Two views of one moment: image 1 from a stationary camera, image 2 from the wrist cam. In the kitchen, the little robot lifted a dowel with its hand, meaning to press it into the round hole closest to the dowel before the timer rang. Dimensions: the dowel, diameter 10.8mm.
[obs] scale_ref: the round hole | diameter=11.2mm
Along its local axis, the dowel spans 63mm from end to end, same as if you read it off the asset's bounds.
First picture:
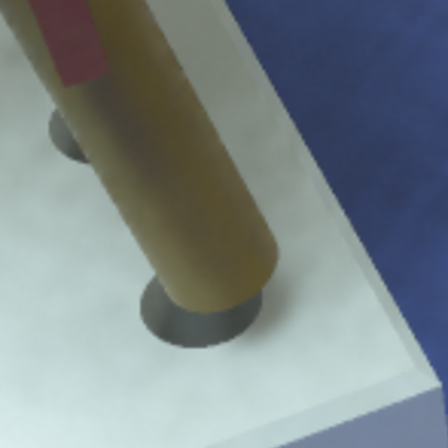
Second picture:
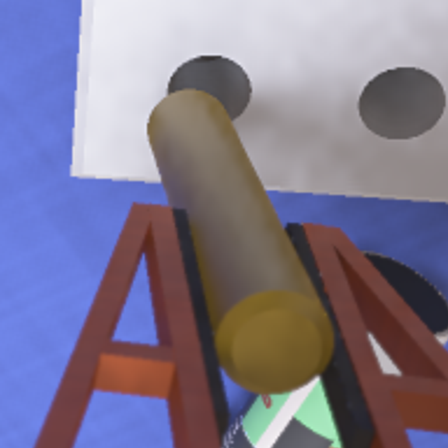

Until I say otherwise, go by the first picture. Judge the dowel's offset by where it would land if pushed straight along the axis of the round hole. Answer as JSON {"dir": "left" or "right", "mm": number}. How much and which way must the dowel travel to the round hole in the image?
{"dir": "left", "mm": 3}
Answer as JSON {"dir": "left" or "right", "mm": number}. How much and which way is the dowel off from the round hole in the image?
{"dir": "right", "mm": 3}
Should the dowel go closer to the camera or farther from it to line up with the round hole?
Farther
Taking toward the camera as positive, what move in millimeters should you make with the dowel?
-2 mm
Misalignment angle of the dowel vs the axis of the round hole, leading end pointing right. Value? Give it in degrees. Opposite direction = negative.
12.4
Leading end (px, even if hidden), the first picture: (226, 274)
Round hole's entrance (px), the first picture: (201, 301)
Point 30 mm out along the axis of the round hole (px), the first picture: (149, 71)
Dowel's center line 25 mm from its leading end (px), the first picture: (120, 89)
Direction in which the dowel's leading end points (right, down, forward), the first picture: [0.22, 0.57, 0.79]
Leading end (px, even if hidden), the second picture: (186, 125)
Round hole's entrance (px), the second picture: (209, 91)
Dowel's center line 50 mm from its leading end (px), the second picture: (252, 288)
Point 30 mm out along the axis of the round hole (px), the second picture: (220, 216)
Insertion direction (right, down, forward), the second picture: [0.12, -0.49, 0.87]
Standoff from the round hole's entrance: 6 mm
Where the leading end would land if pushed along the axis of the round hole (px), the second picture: (185, 104)
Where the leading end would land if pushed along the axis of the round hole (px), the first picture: (235, 315)
